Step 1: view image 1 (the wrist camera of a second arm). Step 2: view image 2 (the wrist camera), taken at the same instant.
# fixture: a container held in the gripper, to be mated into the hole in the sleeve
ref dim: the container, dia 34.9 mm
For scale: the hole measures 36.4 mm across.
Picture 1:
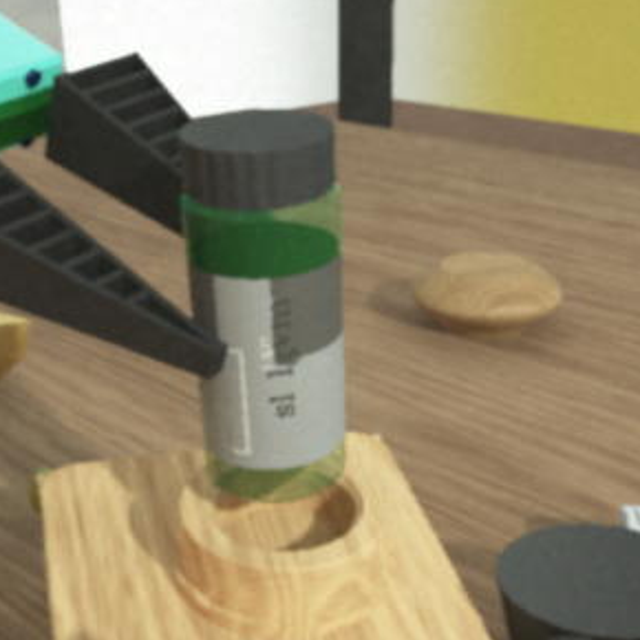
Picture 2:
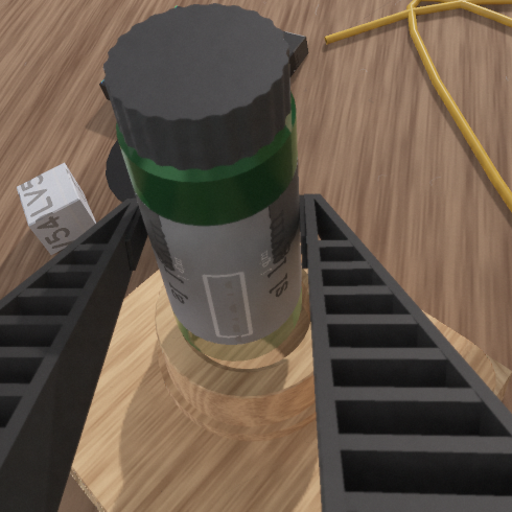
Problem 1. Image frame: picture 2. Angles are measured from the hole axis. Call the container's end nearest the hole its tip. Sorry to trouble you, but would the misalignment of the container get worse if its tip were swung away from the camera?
Yes

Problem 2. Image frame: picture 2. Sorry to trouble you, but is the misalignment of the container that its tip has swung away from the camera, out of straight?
Yes

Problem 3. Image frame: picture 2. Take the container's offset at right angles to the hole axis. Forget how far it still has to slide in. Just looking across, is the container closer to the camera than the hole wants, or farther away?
closer

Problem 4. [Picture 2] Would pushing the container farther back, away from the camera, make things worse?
No

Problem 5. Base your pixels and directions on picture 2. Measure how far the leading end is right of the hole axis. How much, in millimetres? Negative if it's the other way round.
-3

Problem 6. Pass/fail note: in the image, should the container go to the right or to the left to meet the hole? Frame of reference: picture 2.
To the right
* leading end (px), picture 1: (276, 468)
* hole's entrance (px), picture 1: (284, 501)
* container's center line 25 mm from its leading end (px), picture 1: (271, 381)
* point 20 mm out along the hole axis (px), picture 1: (285, 435)
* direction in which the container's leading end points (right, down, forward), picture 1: [0.03, 0.83, 0.55]
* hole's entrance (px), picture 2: (247, 304)
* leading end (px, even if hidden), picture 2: (237, 301)
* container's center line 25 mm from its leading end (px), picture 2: (228, 249)
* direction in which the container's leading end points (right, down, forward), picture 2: [0.10, 0.73, 0.68]
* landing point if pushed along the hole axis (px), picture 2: (240, 316)
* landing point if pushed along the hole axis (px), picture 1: (276, 492)

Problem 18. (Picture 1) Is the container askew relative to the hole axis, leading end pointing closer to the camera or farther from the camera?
closer

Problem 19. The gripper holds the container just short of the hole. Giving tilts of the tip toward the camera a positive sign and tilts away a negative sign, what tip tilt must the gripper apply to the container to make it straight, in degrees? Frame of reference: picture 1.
-2.2°

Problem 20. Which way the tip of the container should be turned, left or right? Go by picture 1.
It should be turned to the left.

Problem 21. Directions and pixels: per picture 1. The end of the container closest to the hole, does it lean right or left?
It leans right.
